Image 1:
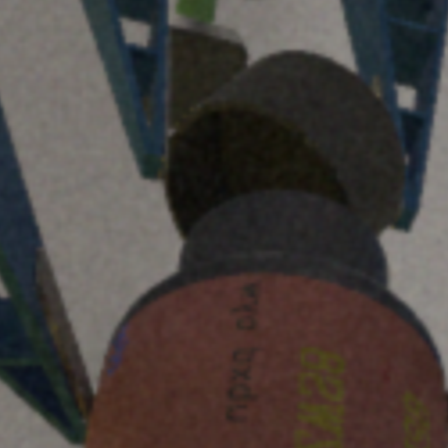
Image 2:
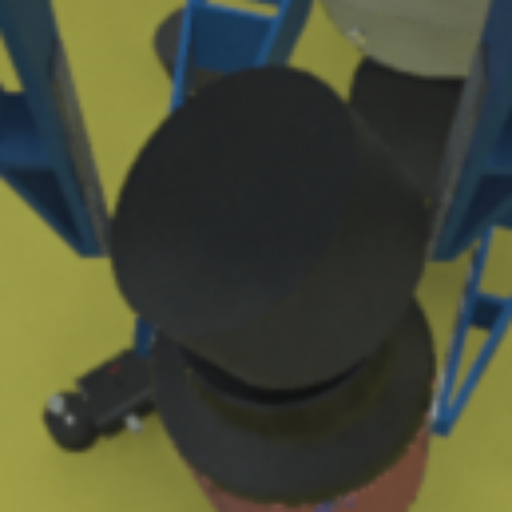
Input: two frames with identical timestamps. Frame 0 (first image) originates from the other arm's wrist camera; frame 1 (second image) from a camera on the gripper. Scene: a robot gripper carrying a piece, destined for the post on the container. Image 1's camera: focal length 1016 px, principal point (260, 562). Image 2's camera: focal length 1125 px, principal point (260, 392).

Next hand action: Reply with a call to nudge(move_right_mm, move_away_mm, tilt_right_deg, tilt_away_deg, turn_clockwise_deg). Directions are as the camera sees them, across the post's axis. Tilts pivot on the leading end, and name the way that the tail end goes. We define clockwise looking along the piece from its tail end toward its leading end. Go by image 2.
nudge(-6.1, 2.1, 25, -8, 0)
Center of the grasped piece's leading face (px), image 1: (254, 211)
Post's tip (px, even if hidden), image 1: (283, 278)
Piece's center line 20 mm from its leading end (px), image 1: (305, 163)
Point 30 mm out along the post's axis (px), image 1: (291, 174)
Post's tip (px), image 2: (276, 303)
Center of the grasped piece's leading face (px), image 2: (307, 262)
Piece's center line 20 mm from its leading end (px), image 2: (234, 204)
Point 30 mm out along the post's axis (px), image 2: (256, 219)
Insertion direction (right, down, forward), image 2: [0.11, 0.33, 0.94]
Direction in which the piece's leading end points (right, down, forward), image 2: [0.54, 0.32, 0.78]
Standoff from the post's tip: 17.1 mm
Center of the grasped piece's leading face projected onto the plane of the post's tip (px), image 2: (314, 307)
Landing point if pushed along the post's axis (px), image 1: (247, 273)
